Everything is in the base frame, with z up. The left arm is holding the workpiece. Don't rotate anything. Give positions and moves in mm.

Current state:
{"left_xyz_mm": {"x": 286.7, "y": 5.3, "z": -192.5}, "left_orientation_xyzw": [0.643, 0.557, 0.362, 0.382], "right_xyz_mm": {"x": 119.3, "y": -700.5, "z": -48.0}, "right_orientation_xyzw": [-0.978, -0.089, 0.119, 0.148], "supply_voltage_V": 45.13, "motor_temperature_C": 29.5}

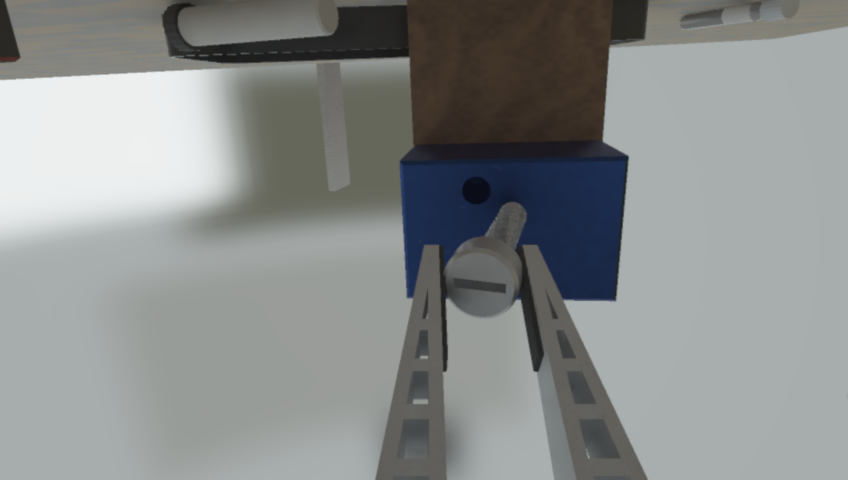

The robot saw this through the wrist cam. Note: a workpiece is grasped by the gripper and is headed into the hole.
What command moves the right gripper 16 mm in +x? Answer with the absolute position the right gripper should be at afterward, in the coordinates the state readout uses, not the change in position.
{"x": 135.3, "y": -700.5, "z": -48.0}
